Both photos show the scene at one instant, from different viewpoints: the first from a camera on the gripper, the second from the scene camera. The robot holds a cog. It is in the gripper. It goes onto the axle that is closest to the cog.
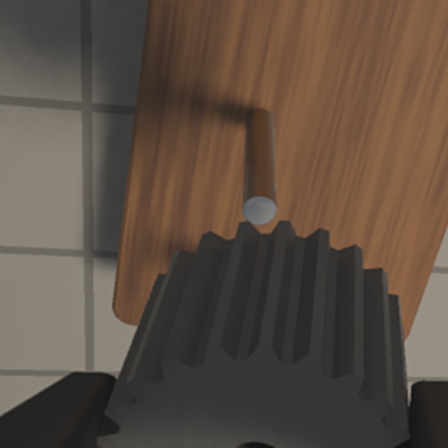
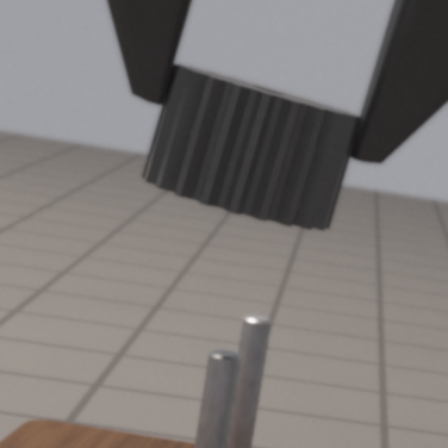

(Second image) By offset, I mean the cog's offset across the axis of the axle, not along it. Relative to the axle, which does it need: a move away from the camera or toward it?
away
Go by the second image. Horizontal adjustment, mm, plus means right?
2.3 mm
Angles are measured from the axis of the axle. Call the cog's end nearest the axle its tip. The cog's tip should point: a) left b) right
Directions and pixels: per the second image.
b
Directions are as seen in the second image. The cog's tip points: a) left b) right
a
